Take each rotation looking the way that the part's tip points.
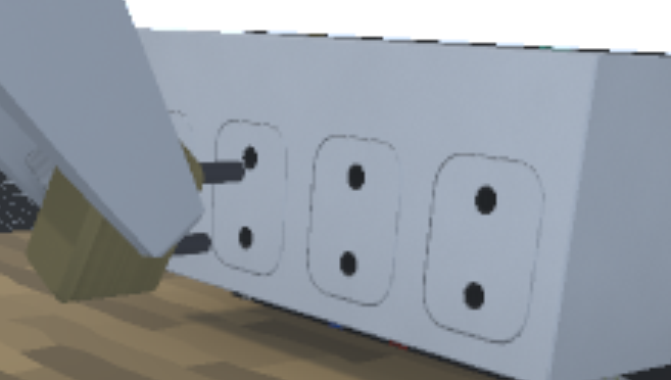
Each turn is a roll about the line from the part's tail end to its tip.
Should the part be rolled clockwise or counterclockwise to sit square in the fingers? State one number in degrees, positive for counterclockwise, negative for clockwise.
31

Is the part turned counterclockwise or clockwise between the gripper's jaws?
Clockwise
